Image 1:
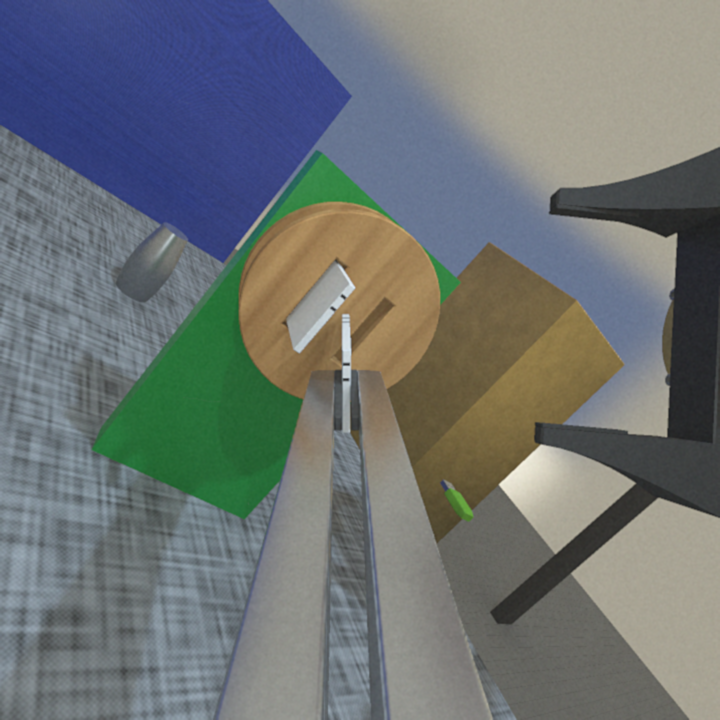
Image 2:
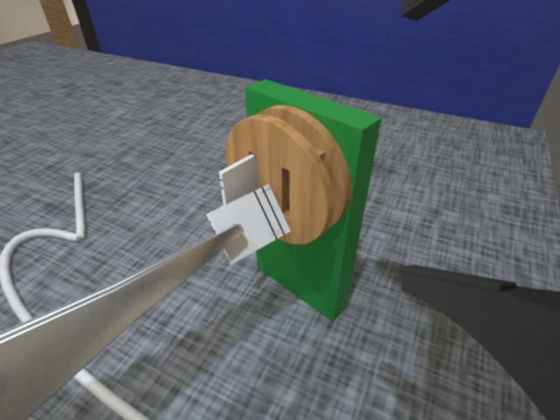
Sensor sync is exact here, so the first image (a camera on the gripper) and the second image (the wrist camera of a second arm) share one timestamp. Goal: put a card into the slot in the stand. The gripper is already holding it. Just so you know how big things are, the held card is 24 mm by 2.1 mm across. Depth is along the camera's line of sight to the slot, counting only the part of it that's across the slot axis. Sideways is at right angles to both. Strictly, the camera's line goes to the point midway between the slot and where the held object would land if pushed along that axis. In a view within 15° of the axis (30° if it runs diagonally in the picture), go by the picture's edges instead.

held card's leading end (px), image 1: (345, 350)
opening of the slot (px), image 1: (362, 332)
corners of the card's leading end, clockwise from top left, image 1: (342, 314), (349, 314), (348, 384), (342, 384)
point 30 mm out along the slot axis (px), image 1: (387, 376)
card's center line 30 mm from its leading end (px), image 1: (346, 389)
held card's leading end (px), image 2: (279, 207)
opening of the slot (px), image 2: (285, 194)
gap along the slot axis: 2.4 mm
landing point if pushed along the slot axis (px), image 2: (282, 205)
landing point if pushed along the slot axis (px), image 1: (344, 347)
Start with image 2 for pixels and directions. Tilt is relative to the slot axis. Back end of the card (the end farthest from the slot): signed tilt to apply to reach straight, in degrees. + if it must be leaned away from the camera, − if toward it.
-10°
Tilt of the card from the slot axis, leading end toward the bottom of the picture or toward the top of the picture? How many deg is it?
down, 7 degrees
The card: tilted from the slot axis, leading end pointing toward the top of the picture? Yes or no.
no
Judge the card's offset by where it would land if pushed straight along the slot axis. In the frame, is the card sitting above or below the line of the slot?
Below
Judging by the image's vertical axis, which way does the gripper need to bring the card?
Up
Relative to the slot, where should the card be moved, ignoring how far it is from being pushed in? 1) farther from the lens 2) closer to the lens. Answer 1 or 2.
2
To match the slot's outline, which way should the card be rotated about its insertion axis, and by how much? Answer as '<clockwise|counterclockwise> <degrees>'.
clockwise 40
